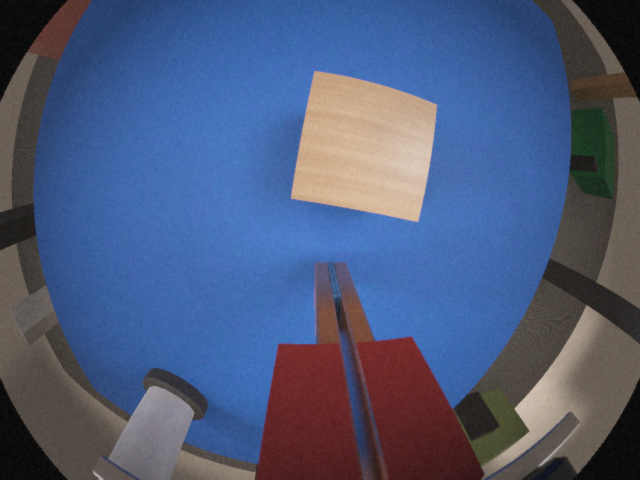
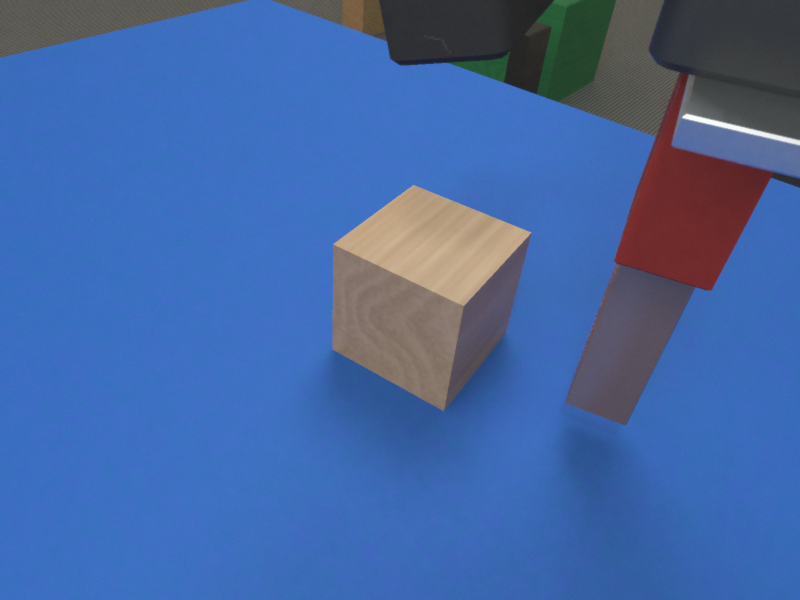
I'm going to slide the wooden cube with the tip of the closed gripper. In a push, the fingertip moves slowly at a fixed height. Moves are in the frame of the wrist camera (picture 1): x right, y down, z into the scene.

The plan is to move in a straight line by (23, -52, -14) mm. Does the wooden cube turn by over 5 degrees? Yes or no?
Yes

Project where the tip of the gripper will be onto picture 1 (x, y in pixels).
(372, 187)
